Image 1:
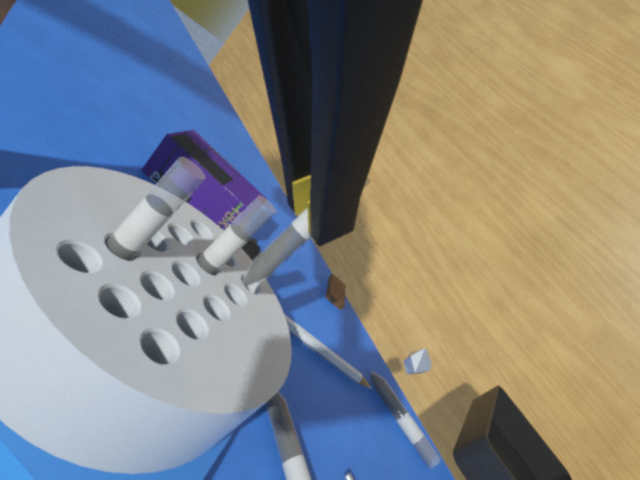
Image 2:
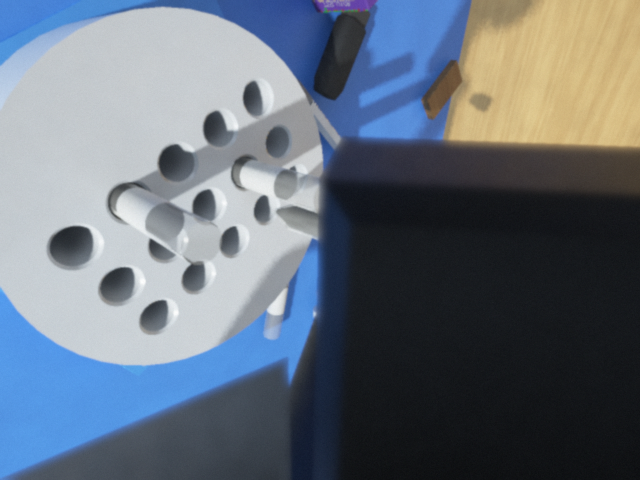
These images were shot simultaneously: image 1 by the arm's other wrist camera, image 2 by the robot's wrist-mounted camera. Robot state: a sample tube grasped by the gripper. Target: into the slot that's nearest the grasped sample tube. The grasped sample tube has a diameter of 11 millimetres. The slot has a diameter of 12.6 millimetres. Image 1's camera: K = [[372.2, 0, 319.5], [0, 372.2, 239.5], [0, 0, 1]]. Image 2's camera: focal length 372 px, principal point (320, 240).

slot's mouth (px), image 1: (236, 294)
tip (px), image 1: (244, 284)
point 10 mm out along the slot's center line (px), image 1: (249, 281)
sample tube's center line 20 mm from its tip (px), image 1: (273, 256)
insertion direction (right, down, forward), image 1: [-0.71, 0.66, 0.23]
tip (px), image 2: (276, 211)
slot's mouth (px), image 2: (267, 209)
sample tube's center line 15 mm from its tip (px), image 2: (303, 219)
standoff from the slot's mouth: 6.3 mm
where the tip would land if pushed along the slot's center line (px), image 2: (266, 207)
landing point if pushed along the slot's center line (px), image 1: (235, 293)
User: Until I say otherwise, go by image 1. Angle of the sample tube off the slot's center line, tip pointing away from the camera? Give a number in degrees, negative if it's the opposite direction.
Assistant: -3
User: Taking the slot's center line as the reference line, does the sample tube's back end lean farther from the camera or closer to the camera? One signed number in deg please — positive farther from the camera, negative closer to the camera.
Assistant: 3
